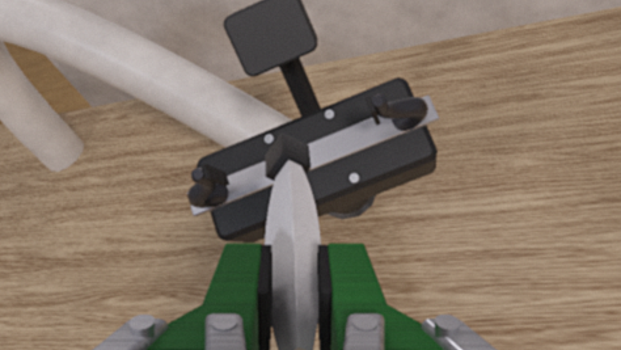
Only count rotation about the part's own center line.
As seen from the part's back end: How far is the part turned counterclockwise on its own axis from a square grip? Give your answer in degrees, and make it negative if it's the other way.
-32
